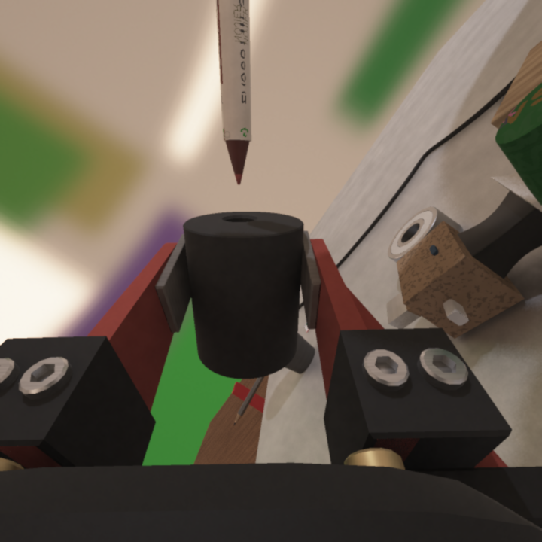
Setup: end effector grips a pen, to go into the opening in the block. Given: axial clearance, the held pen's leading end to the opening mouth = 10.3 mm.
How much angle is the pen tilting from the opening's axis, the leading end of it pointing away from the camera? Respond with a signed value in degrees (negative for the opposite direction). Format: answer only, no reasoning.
0.0
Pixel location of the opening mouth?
x=240, y=218
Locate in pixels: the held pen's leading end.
x=238, y=184
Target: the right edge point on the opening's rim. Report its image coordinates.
x=255, y=218
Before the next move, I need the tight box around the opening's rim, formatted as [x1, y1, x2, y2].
[224, 215, 255, 221]
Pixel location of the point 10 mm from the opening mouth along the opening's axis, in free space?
x=238, y=185
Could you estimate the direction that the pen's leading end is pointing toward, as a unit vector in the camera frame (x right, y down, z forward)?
[-0.01, 0.92, 0.38]
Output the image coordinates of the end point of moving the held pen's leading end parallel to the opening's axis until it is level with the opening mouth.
x=240, y=218
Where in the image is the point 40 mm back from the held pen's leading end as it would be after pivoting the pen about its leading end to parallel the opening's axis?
x=233, y=17
